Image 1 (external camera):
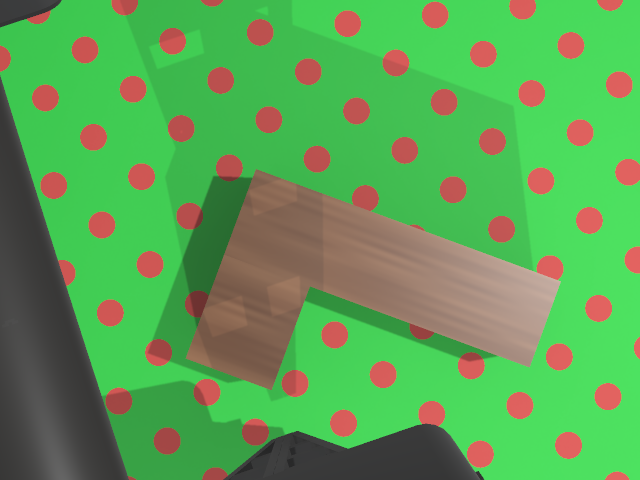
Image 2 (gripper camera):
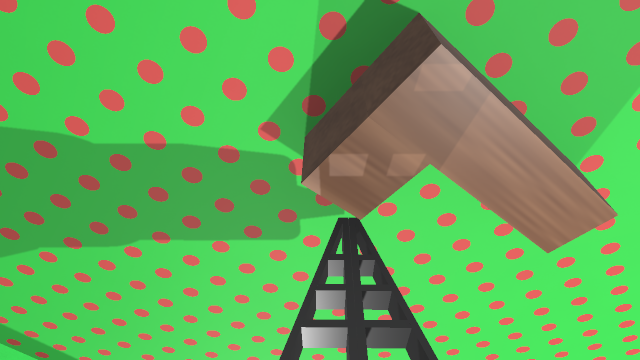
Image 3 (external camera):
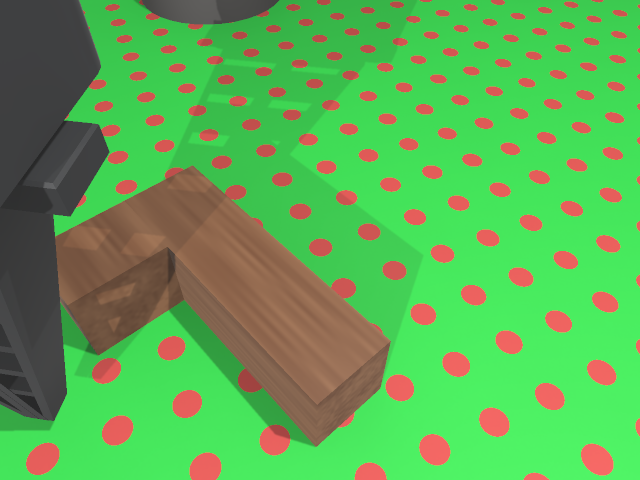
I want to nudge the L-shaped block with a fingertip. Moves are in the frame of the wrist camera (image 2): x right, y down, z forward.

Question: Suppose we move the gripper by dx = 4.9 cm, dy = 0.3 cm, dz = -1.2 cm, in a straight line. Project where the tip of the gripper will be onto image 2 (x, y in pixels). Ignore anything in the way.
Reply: (472, 234)

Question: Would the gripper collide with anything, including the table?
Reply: No.
